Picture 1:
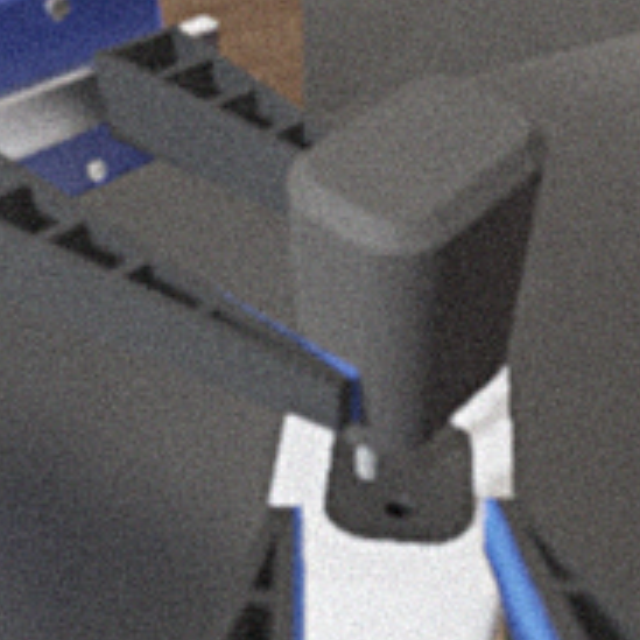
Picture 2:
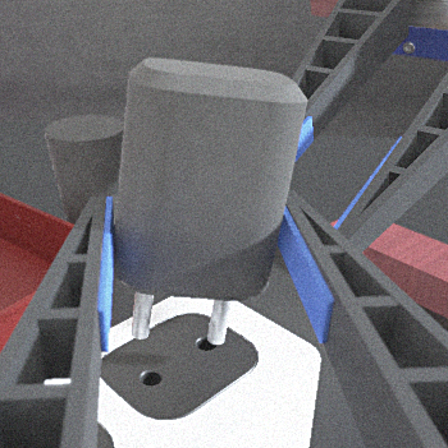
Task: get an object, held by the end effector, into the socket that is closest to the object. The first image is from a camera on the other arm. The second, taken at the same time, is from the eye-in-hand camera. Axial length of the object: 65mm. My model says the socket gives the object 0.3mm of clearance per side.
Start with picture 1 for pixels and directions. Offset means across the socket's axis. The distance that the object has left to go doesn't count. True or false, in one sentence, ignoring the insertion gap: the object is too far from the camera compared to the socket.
True, it is too far from the camera.

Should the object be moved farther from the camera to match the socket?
No

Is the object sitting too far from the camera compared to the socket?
Yes

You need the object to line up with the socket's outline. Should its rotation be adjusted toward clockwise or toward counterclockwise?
It should be adjusted toward counterclockwise.

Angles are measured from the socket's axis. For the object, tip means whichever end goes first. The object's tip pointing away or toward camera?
away
